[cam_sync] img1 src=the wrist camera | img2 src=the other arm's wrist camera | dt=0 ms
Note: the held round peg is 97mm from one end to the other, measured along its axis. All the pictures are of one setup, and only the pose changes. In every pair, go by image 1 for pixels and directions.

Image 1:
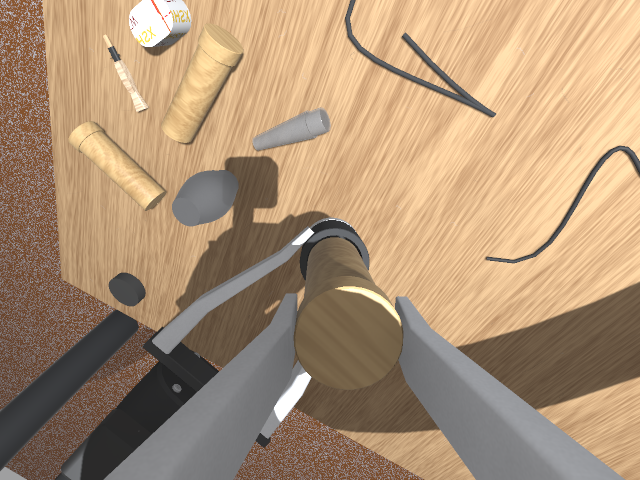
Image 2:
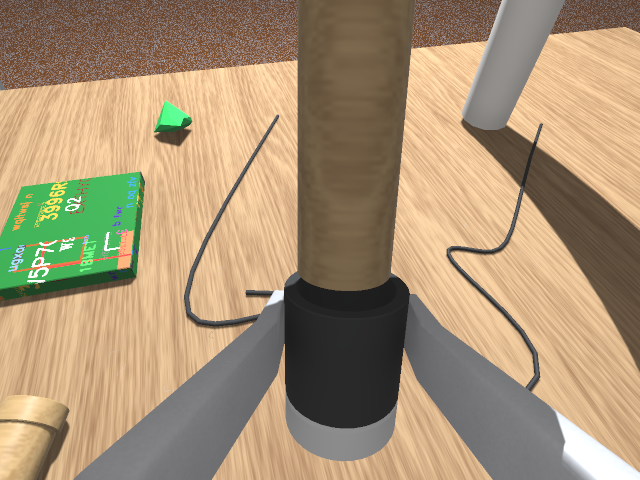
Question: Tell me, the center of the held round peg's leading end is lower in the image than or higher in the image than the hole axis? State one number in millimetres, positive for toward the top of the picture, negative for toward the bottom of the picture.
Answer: +1

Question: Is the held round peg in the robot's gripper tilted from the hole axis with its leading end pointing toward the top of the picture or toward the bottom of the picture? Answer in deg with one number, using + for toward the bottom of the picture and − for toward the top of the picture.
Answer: 0

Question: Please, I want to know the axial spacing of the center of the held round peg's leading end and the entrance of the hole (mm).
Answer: 5

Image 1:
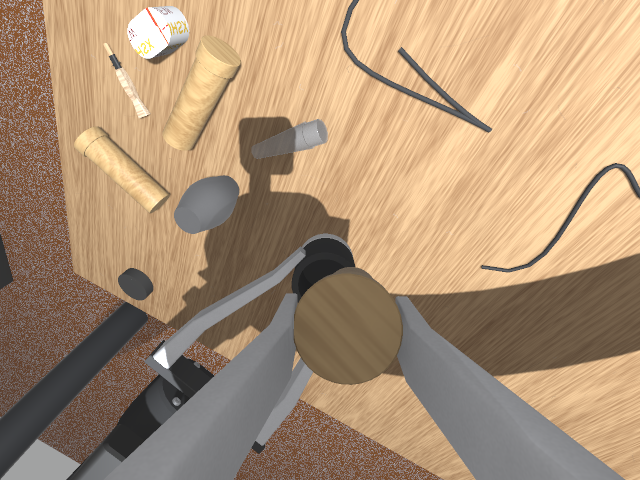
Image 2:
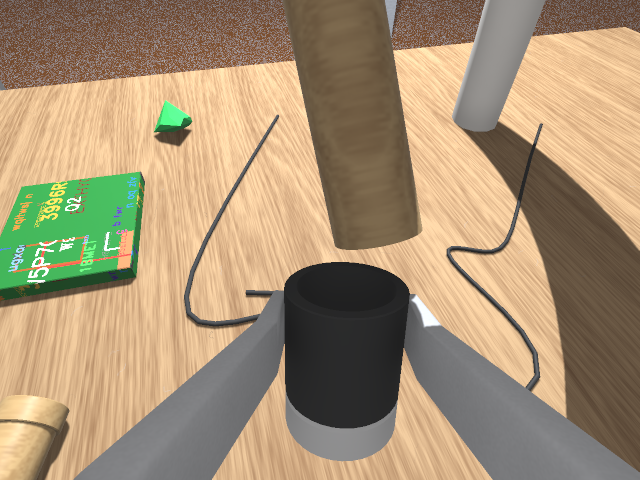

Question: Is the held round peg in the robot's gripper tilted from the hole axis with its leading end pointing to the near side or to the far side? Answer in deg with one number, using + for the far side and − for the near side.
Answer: +15

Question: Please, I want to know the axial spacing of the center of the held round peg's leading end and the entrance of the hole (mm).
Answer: 13

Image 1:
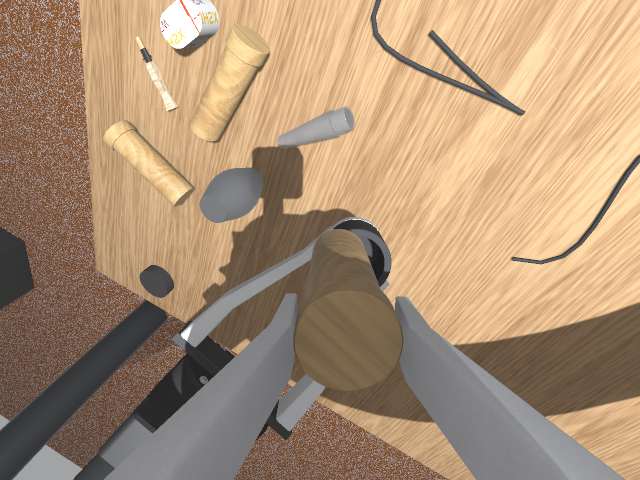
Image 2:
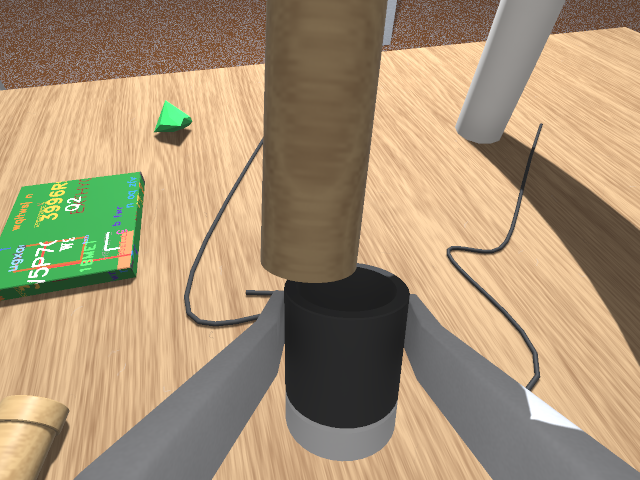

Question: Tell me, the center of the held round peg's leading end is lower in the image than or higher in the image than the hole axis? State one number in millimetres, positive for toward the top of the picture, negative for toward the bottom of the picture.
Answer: +7

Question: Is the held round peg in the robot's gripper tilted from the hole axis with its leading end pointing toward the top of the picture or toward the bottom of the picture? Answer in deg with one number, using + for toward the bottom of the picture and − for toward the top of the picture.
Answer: -2

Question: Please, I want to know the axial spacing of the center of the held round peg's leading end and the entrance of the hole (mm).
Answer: 9

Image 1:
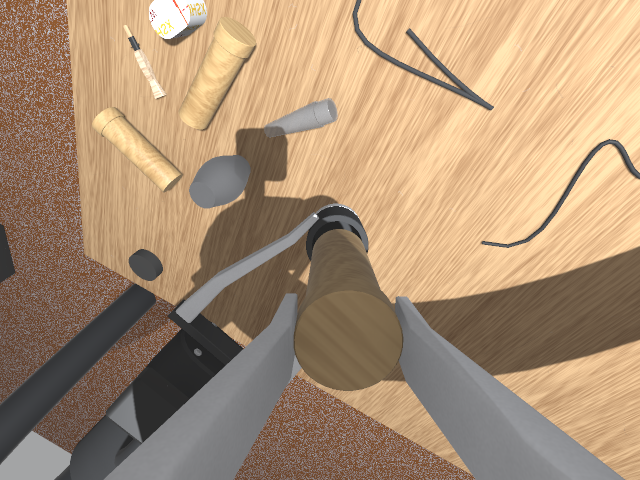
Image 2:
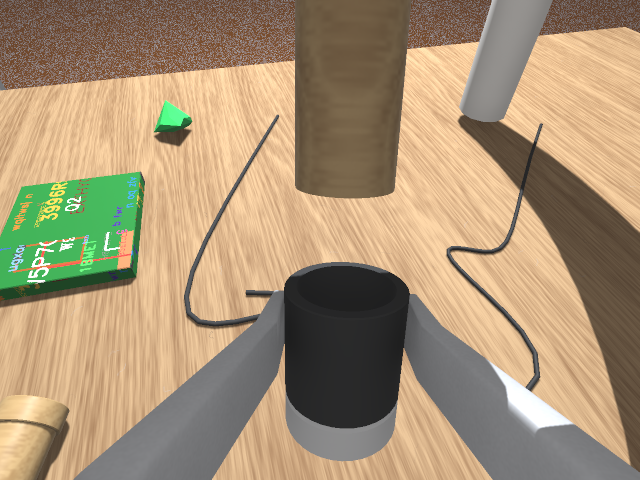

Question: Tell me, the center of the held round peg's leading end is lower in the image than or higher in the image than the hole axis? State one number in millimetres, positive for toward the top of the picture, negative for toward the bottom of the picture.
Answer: +3

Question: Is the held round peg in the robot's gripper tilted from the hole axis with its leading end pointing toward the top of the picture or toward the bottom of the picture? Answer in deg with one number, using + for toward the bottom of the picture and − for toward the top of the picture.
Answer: 0

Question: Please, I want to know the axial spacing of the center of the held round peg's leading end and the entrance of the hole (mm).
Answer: 31
